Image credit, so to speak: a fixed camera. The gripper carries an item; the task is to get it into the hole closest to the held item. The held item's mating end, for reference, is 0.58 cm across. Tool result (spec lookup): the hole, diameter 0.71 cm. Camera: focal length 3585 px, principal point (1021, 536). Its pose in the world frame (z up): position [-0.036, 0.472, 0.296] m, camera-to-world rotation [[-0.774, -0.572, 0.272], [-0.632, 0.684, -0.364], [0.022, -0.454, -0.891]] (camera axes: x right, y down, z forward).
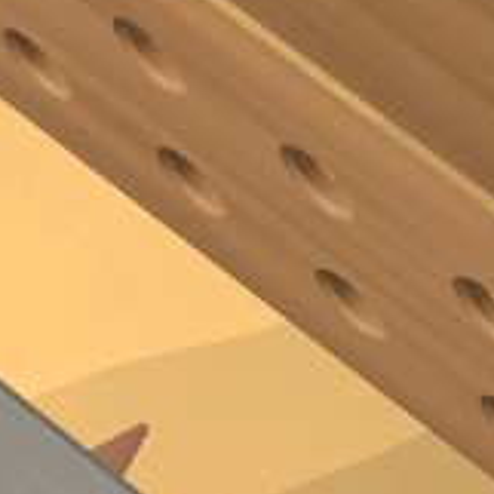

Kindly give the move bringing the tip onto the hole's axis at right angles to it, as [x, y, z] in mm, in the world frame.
[-4.2, 0.0, -1.4]
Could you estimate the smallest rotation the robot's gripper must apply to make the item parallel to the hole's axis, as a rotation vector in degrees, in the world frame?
[-1, 0, -2]
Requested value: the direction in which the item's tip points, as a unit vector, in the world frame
[0.04, -1.00, -0.02]
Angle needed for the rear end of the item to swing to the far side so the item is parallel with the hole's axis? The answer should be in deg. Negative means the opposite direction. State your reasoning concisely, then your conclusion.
If it were straight, the item would be seen about 77° from end-on
It's seen about 75° from end-on
Its rear end leans 77 - 75 = 2° to the near side, so its tip points to the far side
Answer: 2
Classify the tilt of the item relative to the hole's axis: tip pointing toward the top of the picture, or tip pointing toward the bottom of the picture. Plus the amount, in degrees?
Up, 2 deg
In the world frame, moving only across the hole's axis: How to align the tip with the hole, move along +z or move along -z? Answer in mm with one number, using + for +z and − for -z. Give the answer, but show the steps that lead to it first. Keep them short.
Move toward the bottom of the picture ≈ 4.4 mm, along [-0.88, 0.00, -0.47]
Move to the far side ≈ -0.7 mm, along [0.47, 0.00, -0.88]
z: 4.4 × -0.47 + -0.7 × -0.88 = -1.5 mm
Answer: -1.5
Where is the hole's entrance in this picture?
(350, 304)
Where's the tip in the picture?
(145, 425)
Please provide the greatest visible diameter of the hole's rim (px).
81 px
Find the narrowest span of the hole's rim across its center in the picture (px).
23 px
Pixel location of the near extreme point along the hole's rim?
(359, 296)
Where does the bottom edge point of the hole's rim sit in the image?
(379, 333)
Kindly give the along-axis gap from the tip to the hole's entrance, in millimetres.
20.6 mm
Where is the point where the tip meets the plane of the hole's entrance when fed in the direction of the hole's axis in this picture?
(313, 269)
